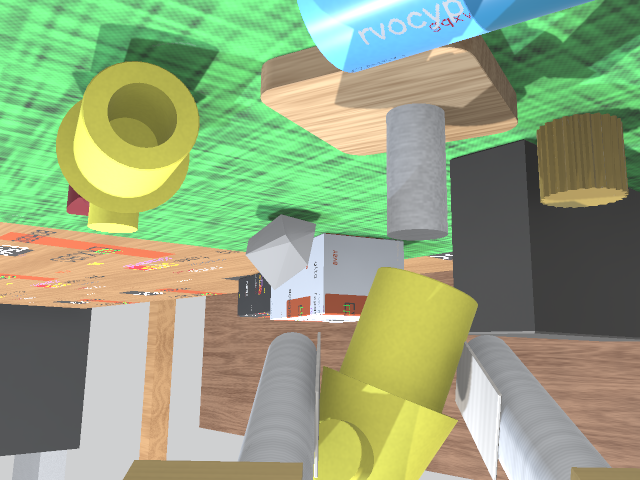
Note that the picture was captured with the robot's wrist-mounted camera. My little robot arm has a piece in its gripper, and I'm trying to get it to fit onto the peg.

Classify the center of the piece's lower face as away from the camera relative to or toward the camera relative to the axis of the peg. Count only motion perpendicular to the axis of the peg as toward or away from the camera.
Away
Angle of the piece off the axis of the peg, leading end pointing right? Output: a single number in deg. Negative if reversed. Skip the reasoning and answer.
20
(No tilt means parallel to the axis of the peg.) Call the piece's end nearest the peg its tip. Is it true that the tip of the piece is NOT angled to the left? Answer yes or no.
yes
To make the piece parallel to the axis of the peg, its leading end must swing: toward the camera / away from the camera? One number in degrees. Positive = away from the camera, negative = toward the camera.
-4
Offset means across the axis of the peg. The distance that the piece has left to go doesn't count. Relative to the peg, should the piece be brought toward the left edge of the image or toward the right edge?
It should be brought toward the left edge.
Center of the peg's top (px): (417, 235)
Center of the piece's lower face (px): (427, 286)
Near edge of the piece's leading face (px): (428, 276)
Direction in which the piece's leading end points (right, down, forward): [0.37, -0.91, 0.19]
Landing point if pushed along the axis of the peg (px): (426, 236)
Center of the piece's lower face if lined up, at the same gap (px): (418, 285)
